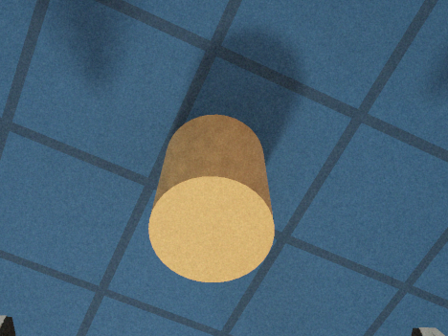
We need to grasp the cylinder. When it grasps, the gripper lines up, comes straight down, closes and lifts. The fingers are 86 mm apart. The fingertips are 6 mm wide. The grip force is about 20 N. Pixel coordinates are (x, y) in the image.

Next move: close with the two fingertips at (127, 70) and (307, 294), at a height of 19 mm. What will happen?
It's held firmly, and lifts cleanly.
